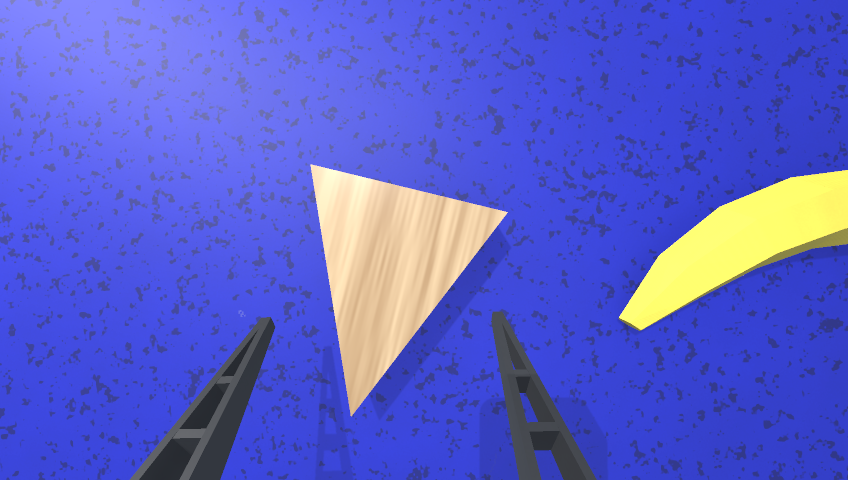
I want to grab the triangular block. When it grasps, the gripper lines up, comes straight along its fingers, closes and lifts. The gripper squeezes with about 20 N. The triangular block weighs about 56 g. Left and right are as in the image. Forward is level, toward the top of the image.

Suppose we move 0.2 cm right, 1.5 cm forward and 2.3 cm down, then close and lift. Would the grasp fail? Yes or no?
No

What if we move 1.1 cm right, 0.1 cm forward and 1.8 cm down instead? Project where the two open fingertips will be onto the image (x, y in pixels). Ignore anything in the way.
[322, 311] and [511, 306]

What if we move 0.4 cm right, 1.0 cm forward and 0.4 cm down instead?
[290, 290] and [501, 285]
